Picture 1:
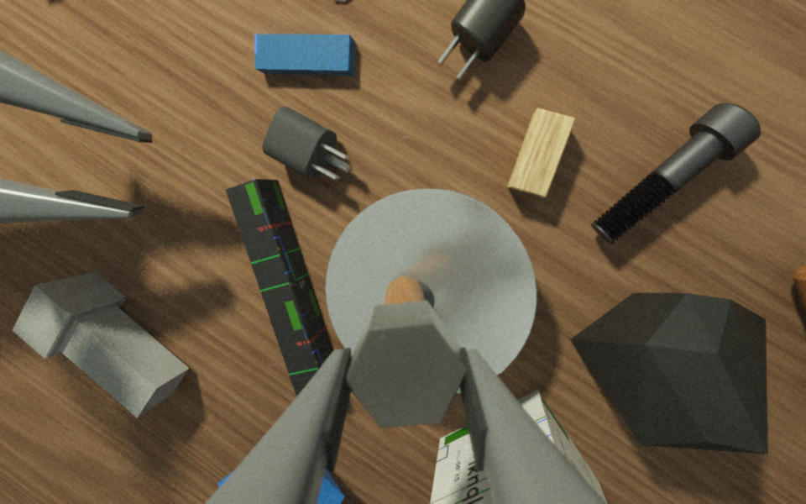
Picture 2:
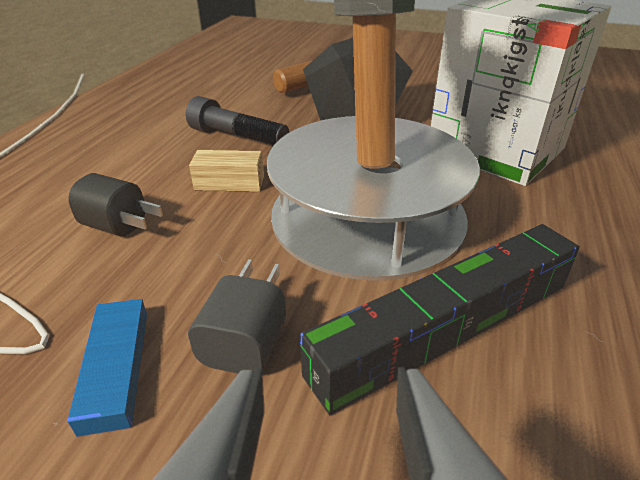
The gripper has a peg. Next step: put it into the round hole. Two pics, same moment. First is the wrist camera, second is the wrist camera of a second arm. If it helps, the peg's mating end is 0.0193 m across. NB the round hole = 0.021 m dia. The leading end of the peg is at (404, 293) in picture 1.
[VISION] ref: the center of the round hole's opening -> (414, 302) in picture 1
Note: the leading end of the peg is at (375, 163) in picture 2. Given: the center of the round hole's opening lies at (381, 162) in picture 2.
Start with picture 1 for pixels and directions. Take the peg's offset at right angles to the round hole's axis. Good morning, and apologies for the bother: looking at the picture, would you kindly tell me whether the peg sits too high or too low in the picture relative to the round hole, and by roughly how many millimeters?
Too high, by 5.0 mm

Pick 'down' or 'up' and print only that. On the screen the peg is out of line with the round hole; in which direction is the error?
up

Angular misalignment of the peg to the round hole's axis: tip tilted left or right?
left

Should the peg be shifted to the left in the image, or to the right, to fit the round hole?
It should be shifted to the right.

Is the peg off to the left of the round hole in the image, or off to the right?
It's off to the left.
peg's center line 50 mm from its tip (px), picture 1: (404, 326)
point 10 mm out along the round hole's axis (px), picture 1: (411, 307)
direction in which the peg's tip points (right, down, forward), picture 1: [-0.01, -0.16, 0.99]
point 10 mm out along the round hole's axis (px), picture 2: (382, 145)
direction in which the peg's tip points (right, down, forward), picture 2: [0.05, 0.88, 0.47]
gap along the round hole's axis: 2.6 mm
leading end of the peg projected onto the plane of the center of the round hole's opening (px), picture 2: (375, 168)
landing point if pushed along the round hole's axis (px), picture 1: (405, 292)
